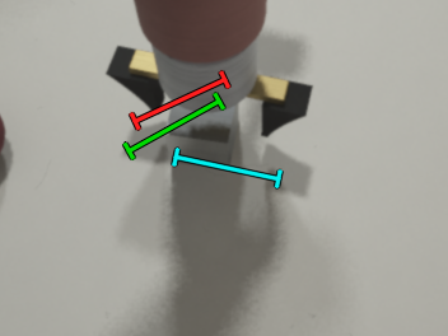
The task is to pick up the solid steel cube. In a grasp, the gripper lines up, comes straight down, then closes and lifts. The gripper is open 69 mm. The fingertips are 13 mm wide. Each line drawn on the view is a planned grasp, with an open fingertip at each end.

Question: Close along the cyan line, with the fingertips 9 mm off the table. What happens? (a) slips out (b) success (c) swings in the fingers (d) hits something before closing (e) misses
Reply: d
